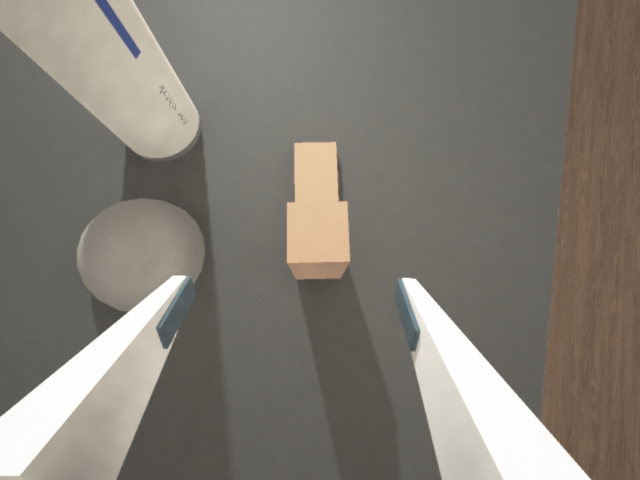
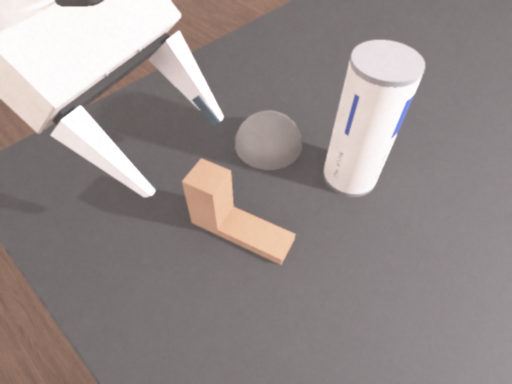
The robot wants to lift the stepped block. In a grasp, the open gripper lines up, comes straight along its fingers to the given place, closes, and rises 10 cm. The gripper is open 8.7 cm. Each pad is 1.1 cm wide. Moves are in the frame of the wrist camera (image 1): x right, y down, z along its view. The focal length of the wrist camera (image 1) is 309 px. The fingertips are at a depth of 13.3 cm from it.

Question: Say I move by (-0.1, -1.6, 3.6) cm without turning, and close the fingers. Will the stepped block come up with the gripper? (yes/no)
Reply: yes
